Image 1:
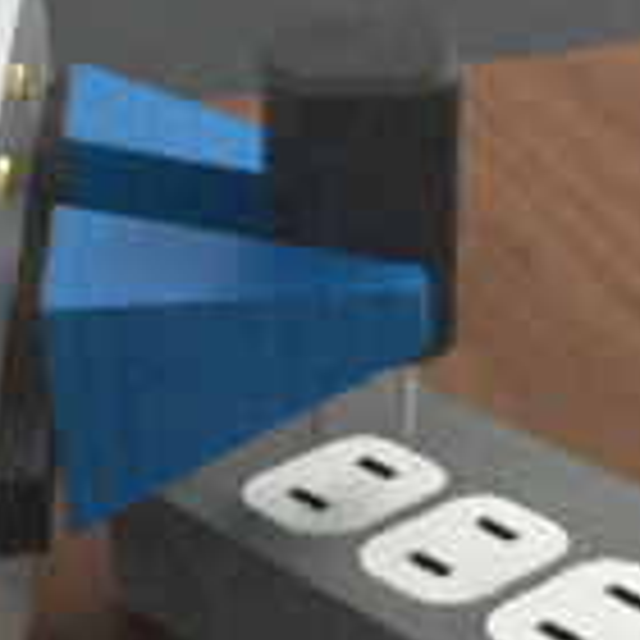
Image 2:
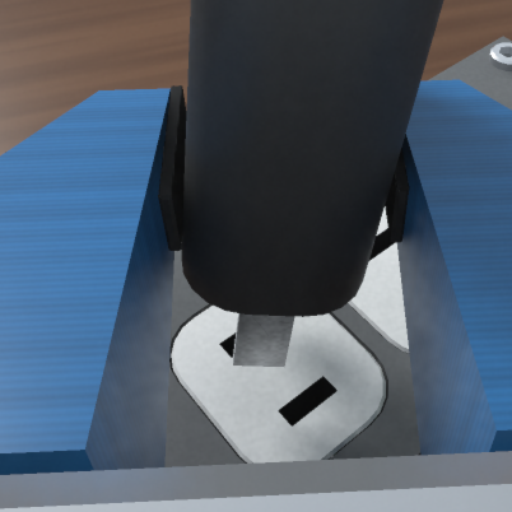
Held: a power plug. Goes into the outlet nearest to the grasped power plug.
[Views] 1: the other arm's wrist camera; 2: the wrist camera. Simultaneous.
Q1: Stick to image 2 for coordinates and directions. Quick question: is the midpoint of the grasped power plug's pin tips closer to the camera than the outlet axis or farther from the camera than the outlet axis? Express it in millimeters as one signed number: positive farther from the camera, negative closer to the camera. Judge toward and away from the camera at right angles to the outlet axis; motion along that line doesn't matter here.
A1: +3
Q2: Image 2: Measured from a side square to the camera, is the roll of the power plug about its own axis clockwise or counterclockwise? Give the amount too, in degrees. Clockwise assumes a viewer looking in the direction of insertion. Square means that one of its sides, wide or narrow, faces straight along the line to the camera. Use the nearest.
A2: 7° counterclockwise
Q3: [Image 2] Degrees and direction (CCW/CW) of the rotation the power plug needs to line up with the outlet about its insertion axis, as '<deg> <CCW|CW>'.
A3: 37 CCW
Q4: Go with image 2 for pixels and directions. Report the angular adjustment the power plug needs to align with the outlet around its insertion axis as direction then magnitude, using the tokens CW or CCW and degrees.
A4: CCW 37
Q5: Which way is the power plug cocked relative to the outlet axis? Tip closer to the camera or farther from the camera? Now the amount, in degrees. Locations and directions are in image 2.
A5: 1° closer
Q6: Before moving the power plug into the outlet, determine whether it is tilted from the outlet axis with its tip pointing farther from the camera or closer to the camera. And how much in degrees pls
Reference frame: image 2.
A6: 1° closer
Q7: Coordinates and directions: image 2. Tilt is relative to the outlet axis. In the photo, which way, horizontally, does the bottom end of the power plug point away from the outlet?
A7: Left
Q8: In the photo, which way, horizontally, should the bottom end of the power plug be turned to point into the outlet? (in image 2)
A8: Right
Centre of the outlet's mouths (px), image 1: (343, 483)
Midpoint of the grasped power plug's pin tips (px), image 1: (362, 435)
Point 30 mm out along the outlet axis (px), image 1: (332, 290)
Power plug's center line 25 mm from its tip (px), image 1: (361, 285)
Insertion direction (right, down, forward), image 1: [-0.01, 0.87, 0.50]
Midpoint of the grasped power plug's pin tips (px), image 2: (258, 319)
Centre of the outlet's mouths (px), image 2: (277, 366)
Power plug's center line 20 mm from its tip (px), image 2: (274, 214)
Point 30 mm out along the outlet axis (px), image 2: (268, 217)
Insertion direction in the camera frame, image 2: [0.00, 0.70, 0.71]
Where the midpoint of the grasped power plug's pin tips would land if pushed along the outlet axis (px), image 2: (260, 346)
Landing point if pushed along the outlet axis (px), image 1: (364, 474)
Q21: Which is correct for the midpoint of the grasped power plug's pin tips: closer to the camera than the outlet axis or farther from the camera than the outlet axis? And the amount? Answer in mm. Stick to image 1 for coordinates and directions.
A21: 2 mm farther
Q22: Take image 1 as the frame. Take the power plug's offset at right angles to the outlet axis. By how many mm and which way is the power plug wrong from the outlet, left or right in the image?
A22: 3 mm right
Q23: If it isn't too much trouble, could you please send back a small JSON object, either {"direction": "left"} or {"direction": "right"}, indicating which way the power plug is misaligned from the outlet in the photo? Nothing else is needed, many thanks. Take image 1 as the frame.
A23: {"direction": "right"}
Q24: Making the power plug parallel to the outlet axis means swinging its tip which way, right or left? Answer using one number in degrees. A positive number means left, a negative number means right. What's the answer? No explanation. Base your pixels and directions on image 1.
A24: -2
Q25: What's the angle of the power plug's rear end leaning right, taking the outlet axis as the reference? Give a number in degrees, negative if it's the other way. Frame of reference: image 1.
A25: +2
